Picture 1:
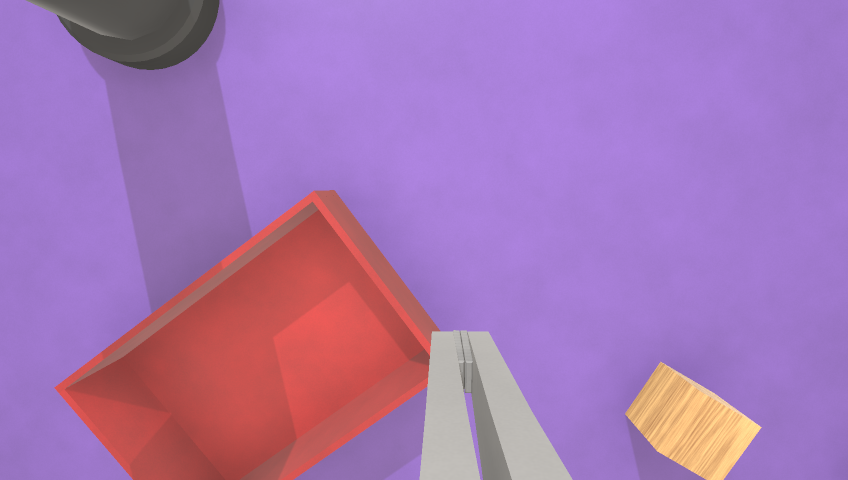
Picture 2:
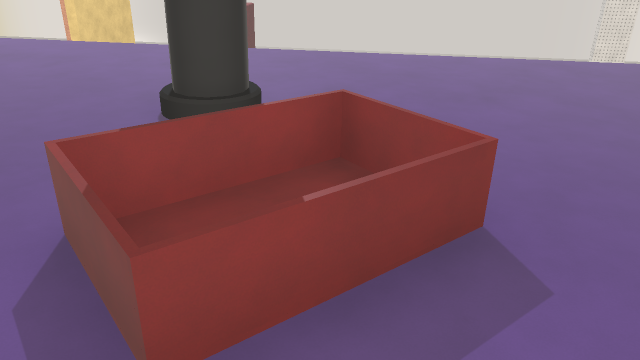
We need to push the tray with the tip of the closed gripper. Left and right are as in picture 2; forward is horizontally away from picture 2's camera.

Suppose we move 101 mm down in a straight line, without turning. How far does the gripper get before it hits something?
All the way
